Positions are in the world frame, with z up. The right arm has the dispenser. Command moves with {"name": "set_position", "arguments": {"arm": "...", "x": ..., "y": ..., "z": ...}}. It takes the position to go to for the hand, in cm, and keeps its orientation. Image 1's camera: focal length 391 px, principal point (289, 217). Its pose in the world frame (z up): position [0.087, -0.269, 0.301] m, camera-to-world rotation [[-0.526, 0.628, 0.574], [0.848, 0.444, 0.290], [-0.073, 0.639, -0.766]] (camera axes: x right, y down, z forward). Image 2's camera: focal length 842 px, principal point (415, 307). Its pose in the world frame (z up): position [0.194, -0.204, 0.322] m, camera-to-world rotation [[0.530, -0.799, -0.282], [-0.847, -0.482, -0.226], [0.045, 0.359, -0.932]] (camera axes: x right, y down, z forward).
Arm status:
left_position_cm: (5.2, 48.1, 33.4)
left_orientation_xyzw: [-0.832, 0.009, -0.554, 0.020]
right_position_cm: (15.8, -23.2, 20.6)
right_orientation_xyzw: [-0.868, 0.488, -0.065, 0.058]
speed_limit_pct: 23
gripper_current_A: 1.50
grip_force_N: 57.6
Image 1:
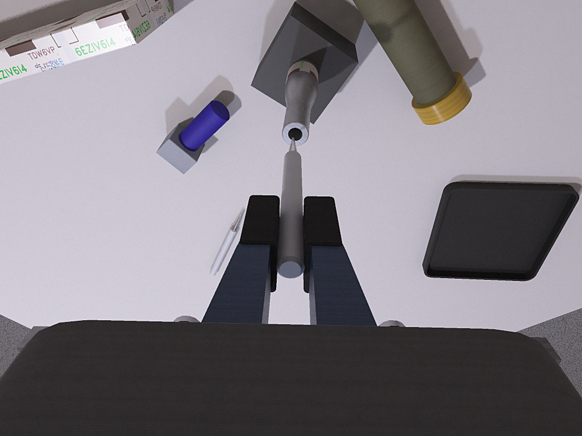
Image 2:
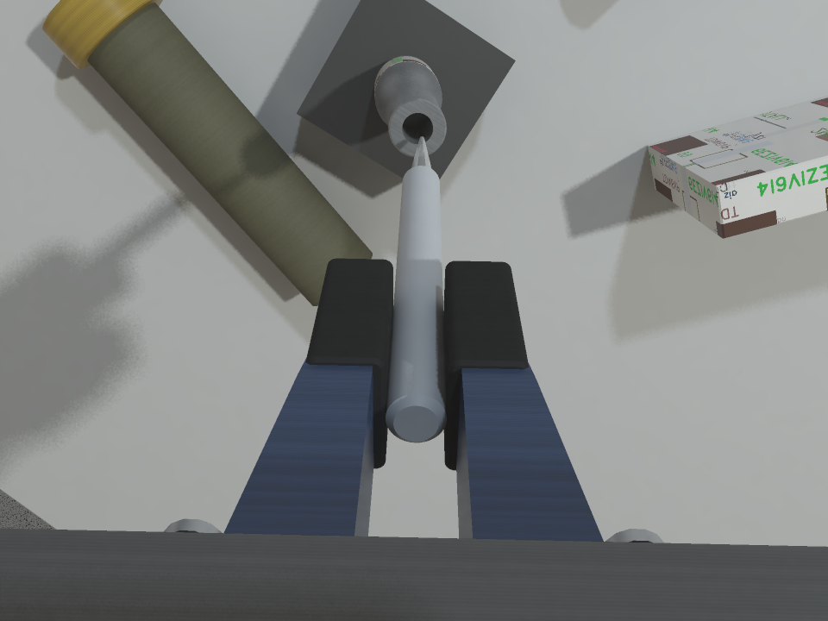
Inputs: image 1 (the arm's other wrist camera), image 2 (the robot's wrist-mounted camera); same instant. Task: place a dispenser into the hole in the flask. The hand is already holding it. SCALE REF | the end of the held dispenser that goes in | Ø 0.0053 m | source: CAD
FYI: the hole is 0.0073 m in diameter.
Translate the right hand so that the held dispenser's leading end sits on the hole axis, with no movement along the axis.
{"name": "set_position", "arguments": {"arm": "right", "x": 15.9, "y": -23.1, "z": 20.6}}

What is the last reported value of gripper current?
1.50 A

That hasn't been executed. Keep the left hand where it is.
{"name": "set_position", "arguments": {"arm": "left", "x": 5.2, "y": 48.1, "z": 33.4}}
